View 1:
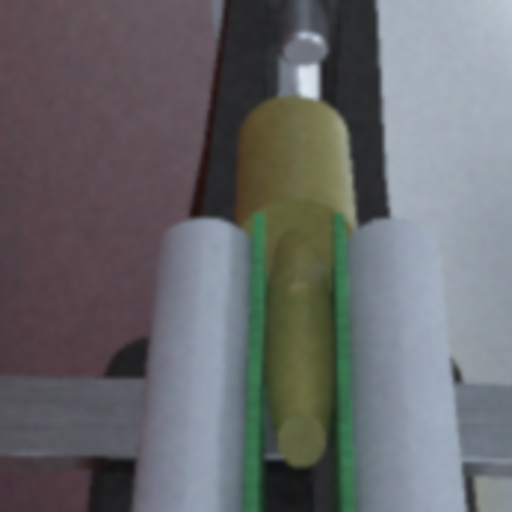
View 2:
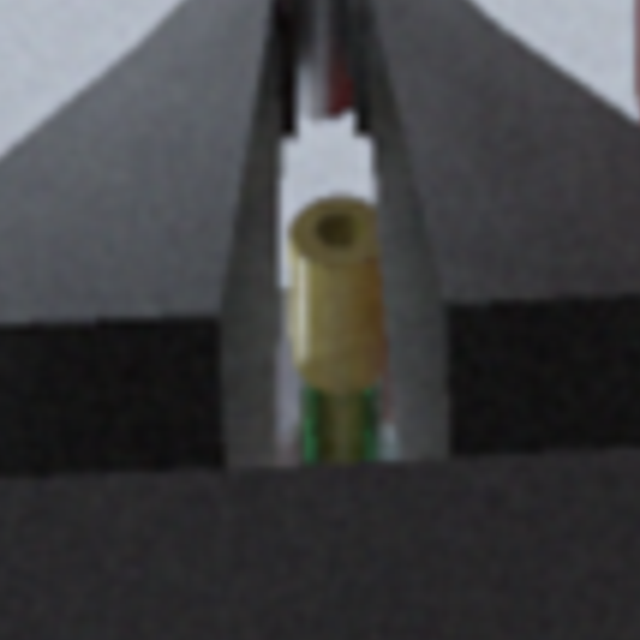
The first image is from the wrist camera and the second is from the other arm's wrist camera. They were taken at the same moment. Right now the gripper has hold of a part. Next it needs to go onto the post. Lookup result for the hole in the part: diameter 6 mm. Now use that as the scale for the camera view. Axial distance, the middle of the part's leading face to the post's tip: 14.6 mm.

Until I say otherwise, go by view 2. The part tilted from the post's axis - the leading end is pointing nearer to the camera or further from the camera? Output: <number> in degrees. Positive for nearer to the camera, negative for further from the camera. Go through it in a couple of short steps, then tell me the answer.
Leading end at [339, 229]
30 mm back along its center line: [342, 408]
If it were straight, that would be at [347, 455]
The difference has a component of 39.4 px further from the camera
At about 5.19 px/mm, that's 39.4 / 5.19 = 7.6 mm
Its back end leans asin(7.6 / 30) = 15° that way, so its leading end points nearer to the camera
So: +15

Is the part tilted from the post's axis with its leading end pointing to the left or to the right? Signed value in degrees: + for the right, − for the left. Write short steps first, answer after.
Leading end at [339, 229]
30 mm back along its center line: [342, 408]
If it were straight, that would be at [347, 455]
The difference has a component of 3.0 px to the left
At about 8.02 px/mm, that's 3.0 / 8.02 = 0.4 mm
Its back end leans asin(0.4 / 30) = 1° that way, so its leading end points to the right
So: +1
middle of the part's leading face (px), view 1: [293, 141]
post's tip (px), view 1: [303, 52]
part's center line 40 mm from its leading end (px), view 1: [300, 395]
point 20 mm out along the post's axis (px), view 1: [303, 178]
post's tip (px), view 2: [325, 114]
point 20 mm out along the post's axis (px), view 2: [331, 271]
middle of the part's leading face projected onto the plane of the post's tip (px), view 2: [335, 113]
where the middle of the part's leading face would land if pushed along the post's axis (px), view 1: [293, 52]

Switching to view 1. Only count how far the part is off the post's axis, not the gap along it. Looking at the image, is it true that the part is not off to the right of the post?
Yes

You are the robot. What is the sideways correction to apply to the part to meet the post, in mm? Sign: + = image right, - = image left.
+1.2 mm
